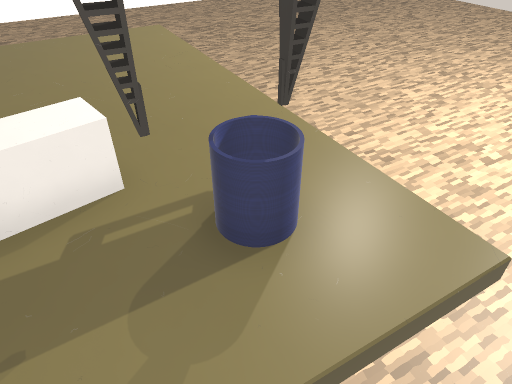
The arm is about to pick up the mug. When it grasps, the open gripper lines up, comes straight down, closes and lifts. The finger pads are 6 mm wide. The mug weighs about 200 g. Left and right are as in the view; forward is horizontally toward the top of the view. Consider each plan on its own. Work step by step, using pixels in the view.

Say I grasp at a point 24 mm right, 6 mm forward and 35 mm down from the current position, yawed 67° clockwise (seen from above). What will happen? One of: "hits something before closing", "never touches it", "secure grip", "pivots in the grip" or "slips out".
Open fingertips: [204, 133] and [302, 176]
Their height above the table: 61 mm
Way in: clear.
The fingers overlap it by 24 mm from their tips.
Width at the pads: 73 mm
Once gripped, the pads press on it head-on.
Weight: about 200 g
Center of mass: [256, 182], 3 mm horizontally from the middle of where it's gripped
The pads can hold that.
Answer: secure grip

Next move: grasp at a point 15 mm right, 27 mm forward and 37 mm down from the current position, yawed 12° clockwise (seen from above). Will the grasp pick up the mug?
Open fingertips: [177, 150] and [297, 135]
Their height above the table: 59 mm
Way in: clear.
The fingers overlap it by 25 mm from their tips.
Width at the pads: 20 mm
Once gripped, the pads press on it head-on.
Weight: about 200 g
Center of mass: [256, 182], 31 mm horizontally from the middle of where it's gripped
The pads can hold that.
Answer: Yes

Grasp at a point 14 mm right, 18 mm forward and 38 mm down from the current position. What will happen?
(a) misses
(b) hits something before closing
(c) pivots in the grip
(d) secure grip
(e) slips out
Open fingertips: [178, 163] and [292, 134]
Their height above the table: 59 mm
Way in: clear.
The fingers overlap it by 26 mm from their tips.
Width at the pads: 48 mm
Once gripped, the pads press on it head-on.
Weight: about 200 g
Center of mass: [256, 182], 26 mm horizontally from the middle of where it's gripped
The pads can hold that.
Answer: d
